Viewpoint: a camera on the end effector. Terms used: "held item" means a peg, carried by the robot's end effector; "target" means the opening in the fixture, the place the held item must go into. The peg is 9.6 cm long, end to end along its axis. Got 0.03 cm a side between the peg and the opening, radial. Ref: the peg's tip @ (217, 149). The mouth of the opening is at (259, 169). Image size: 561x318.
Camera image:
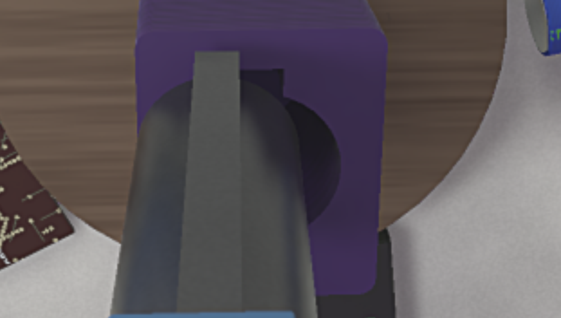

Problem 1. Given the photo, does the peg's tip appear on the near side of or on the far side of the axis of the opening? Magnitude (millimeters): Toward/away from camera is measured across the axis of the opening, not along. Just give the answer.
Near side, 5.0 mm

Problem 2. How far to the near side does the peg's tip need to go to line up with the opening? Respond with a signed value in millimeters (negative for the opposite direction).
-5.0

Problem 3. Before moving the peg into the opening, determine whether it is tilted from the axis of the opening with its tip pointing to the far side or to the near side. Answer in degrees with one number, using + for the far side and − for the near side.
-4

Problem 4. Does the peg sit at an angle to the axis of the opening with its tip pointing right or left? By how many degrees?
Right, 3°

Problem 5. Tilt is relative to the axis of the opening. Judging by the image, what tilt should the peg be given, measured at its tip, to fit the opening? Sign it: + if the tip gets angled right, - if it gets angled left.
-3°

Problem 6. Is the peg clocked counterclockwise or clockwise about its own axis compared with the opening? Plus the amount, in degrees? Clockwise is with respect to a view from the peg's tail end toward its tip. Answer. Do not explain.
0°
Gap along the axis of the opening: 2.2 mm
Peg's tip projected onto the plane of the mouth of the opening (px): (217, 143)
